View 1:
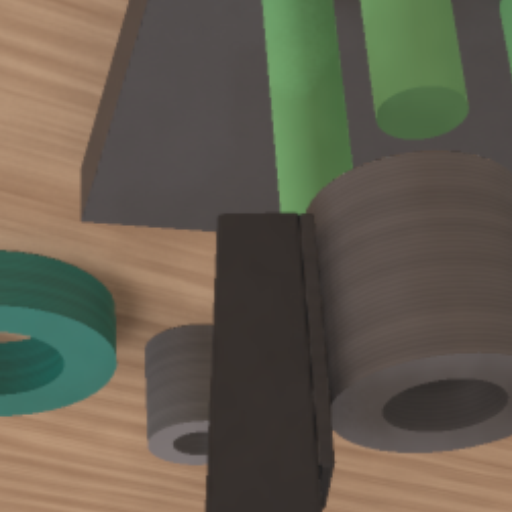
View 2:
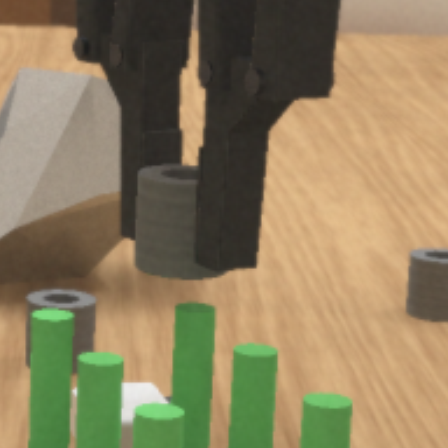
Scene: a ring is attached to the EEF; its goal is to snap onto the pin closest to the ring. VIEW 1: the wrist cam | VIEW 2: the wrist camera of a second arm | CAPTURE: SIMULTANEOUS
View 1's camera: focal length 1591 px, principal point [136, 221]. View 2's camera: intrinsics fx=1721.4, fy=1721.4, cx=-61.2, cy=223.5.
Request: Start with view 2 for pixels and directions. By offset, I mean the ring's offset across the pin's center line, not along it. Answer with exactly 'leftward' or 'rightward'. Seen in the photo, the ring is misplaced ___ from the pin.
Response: leftward

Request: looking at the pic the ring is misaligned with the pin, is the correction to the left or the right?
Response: to the right

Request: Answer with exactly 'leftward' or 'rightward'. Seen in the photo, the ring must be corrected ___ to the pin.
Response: rightward
